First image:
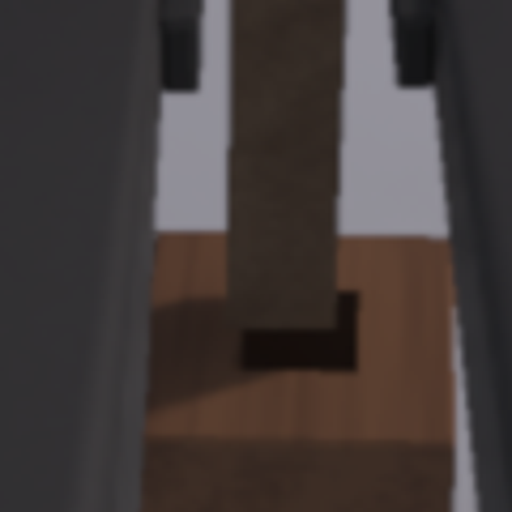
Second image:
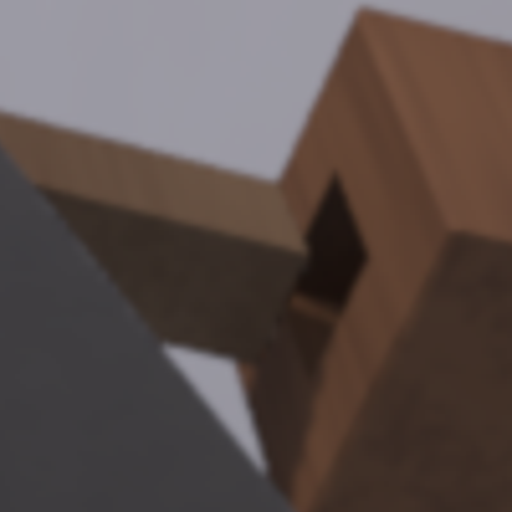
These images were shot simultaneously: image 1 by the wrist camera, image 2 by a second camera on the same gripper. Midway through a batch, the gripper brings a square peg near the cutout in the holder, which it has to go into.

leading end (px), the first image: (279, 296)
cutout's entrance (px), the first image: (297, 329)
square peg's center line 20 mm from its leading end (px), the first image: (285, 64)
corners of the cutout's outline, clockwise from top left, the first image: (240, 287), (360, 290), (357, 373), (231, 370)
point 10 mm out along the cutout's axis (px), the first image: (297, 217)
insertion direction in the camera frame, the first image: [-0.02, 0.90, 0.45]
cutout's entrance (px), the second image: (322, 273)
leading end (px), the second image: (274, 275)
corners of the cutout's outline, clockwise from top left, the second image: (335, 166), (370, 257), (309, 383), (278, 289)
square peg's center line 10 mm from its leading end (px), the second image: (108, 233)
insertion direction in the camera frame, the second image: [0.96, 0.23, 0.17]
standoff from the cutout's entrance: 2.2 mm
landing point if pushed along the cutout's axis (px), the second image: (310, 283)
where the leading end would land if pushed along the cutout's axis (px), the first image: (279, 320)
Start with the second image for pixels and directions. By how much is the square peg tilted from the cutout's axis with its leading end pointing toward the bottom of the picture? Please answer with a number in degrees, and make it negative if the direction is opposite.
+1.1
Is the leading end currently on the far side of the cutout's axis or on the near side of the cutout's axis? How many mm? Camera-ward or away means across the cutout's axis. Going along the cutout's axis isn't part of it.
far side, 1.4 mm
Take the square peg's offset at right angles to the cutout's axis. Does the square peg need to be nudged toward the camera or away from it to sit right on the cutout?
Toward it
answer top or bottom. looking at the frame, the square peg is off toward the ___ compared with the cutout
bottom
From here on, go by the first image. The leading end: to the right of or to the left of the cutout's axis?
left
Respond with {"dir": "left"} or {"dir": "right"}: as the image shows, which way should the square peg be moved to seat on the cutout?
{"dir": "right"}
